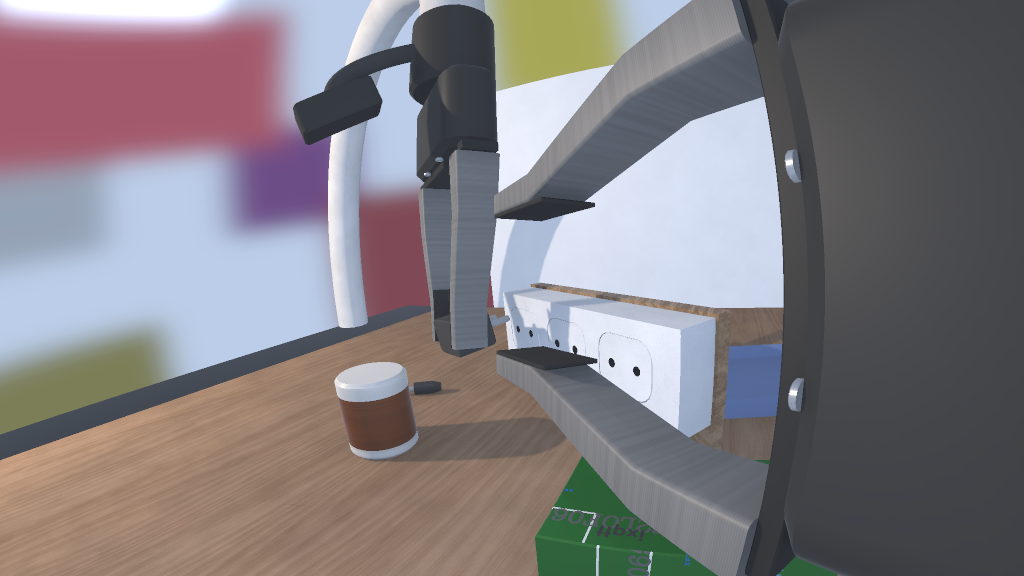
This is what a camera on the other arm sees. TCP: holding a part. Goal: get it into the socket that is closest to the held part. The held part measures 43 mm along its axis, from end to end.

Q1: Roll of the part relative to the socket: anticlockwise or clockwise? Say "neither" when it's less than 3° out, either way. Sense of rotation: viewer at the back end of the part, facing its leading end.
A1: Anticlockwise
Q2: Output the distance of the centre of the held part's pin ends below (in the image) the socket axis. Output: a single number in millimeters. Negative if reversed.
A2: -12.9
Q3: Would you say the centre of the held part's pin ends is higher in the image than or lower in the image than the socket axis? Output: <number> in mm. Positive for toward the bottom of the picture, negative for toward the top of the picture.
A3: -12.9
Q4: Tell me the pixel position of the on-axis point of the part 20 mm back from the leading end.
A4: (476,326)
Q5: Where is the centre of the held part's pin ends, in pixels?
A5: (502,317)
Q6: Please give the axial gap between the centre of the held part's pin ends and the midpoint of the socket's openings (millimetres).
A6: 15.6
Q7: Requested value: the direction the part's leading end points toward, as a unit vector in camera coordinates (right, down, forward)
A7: [0.84, -0.29, 0.46]
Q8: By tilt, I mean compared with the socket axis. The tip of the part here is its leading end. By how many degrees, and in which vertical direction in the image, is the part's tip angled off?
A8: 8° up
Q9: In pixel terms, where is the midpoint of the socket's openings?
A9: (524,331)
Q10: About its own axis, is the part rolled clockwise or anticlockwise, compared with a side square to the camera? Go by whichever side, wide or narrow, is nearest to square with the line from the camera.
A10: Clockwise
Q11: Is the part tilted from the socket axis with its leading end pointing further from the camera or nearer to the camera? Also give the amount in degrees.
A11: 1° further
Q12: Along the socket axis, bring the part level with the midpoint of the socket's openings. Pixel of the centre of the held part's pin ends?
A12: (521,313)
